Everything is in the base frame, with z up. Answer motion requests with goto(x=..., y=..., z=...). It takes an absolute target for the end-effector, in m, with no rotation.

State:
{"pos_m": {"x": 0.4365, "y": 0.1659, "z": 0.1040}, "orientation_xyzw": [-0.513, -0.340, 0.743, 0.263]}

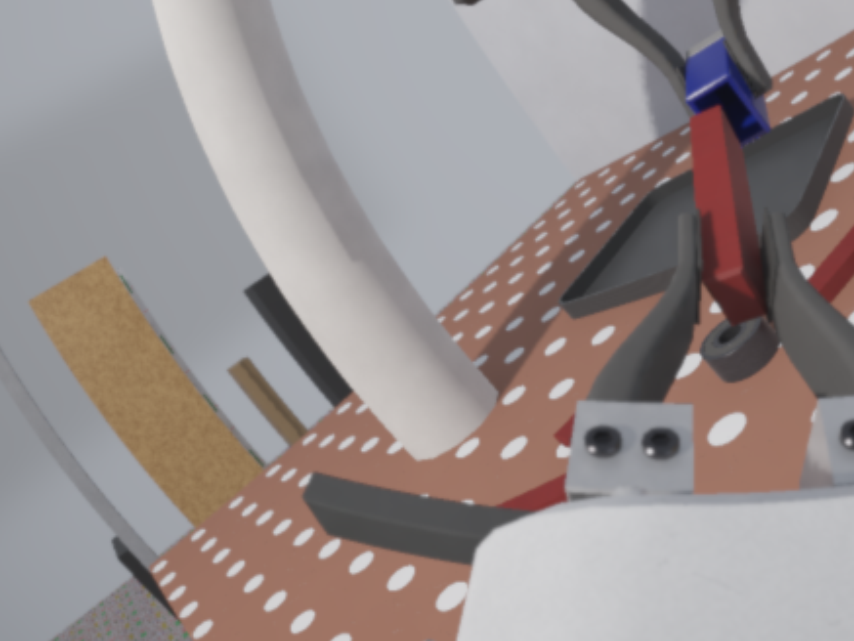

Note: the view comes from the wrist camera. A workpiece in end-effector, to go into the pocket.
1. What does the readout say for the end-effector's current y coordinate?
0.1659
